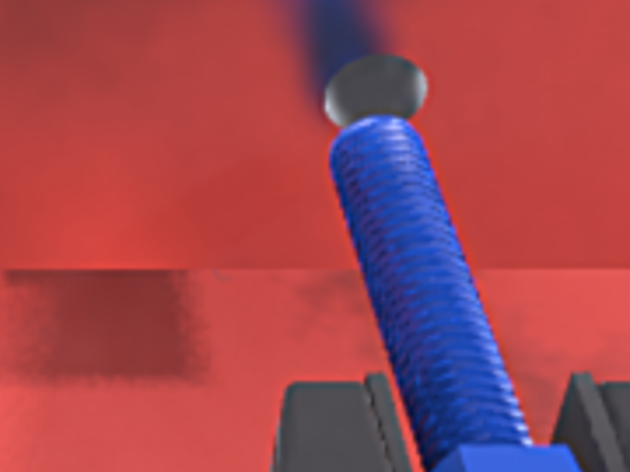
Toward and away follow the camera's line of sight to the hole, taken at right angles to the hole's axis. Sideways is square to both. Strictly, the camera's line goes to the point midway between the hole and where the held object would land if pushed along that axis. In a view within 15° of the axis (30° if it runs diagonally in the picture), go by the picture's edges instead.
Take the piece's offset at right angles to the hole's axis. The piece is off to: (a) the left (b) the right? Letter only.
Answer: a

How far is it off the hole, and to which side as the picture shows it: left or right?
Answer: 1.1 mm to the left

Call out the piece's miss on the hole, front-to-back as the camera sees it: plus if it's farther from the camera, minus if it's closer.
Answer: +2.1 mm
